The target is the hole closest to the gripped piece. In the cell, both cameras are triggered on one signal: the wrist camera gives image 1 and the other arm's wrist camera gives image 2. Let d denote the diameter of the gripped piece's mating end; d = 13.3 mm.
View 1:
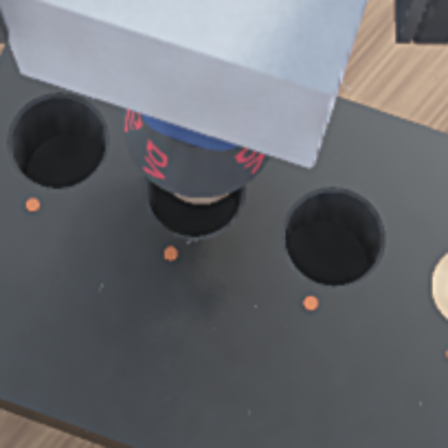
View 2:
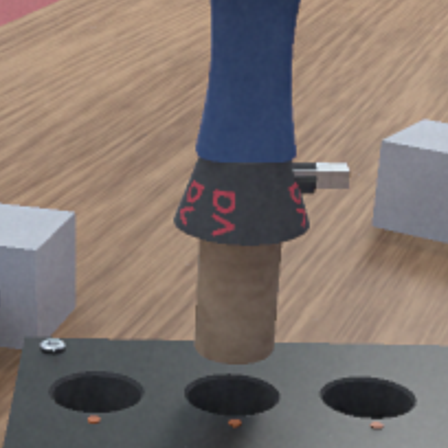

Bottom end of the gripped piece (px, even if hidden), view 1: (201, 161)
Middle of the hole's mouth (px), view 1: (194, 189)
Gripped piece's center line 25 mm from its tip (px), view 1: (200, 115)
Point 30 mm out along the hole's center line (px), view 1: (193, 137)
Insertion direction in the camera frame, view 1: [0.00, 0.26, 0.96]
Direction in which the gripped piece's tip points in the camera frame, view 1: [0.00, 0.26, 0.96]
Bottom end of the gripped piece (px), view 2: (233, 348)
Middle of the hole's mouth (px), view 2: (231, 394)
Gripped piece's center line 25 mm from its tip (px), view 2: (242, 202)
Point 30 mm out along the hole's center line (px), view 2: (242, 221)
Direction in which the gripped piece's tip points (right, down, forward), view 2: [-0.01, 0.85, 0.52]
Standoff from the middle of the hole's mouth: 7.1 mm
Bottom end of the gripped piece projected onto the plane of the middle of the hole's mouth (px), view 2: (231, 387)
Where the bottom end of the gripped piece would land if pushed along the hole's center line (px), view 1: (201, 173)
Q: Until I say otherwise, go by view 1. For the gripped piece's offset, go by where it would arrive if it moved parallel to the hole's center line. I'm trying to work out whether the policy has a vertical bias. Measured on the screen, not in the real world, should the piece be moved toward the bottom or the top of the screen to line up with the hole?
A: Bottom
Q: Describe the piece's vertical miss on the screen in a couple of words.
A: Too far up
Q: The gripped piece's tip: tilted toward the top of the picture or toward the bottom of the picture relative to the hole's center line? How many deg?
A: 0 degrees
